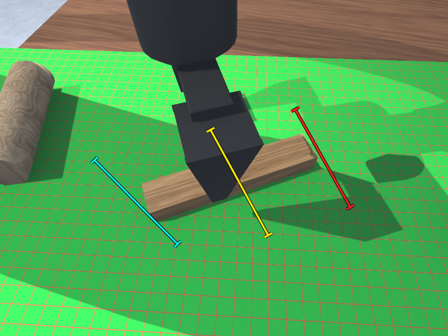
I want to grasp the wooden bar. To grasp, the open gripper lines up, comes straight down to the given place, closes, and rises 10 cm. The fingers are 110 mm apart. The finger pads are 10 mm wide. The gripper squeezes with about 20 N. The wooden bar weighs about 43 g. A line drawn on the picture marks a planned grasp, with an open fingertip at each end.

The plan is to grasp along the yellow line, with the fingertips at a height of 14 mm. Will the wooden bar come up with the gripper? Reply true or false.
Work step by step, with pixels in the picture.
Open fingertips: (210, 129) and (268, 235)
Way in: clear.
The fingers overlap it by 4 mm from their tips.
Width at the pads: 28 mm
Once gripped, the pads press on it head-on.
Weight: about 43 g
Center of mass: (232, 175), 1 mm horizontally from the middle of where it's gripped
The pads can hold that.
Answer: true
